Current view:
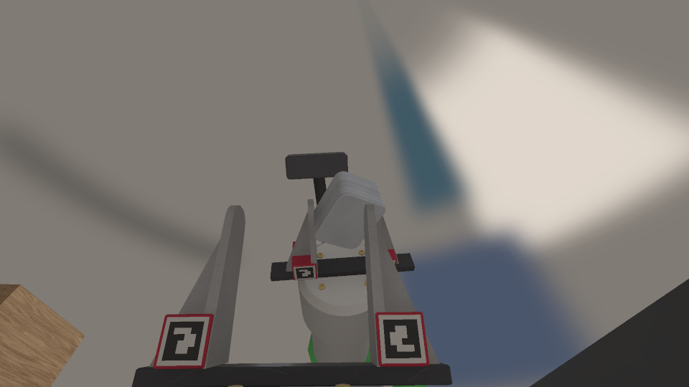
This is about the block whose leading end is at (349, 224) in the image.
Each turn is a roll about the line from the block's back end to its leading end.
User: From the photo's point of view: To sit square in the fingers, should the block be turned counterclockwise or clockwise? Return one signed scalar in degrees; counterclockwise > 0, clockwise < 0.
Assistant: 27

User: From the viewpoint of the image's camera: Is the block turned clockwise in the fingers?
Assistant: yes

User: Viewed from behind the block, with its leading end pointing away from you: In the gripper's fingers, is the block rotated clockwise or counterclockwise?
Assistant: counterclockwise
